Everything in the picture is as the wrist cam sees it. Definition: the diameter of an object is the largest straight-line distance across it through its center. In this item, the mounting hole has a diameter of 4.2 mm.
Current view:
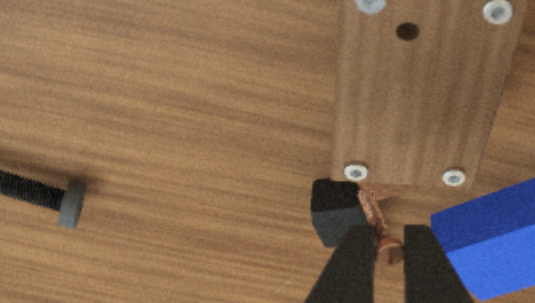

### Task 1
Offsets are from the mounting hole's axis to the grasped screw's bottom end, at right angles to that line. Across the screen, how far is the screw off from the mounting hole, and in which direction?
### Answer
7.8 mm to the left
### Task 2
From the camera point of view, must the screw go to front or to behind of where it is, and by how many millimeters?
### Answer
To front, 31.4 mm
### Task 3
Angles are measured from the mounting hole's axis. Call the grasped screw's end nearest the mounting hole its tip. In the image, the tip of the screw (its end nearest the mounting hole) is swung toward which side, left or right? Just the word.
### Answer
left
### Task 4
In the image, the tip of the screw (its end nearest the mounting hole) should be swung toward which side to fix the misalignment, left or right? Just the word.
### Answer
right
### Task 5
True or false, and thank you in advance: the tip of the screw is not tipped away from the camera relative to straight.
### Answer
False
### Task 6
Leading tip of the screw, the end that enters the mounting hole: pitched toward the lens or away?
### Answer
Away
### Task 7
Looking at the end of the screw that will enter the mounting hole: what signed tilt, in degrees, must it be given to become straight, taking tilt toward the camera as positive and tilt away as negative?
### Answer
16°
